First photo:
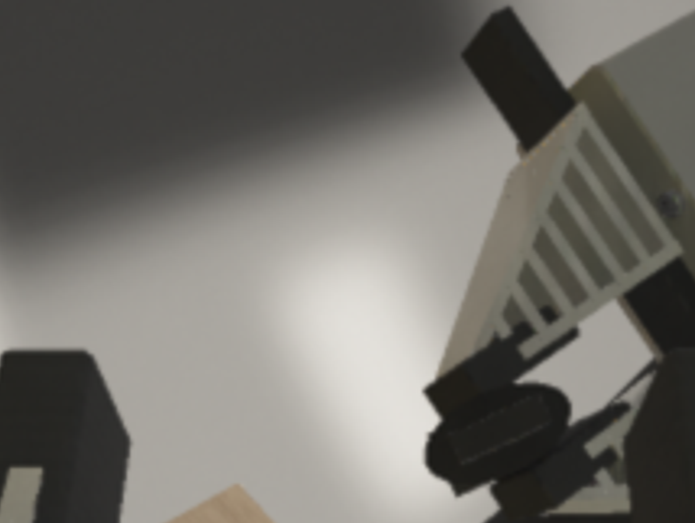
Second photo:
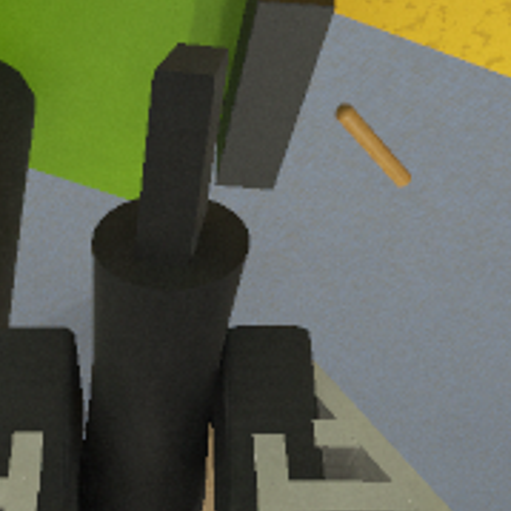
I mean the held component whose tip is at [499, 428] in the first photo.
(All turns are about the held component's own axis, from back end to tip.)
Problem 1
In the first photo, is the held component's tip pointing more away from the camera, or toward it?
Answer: toward

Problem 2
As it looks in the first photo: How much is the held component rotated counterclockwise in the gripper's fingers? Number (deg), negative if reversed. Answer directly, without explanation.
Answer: -9
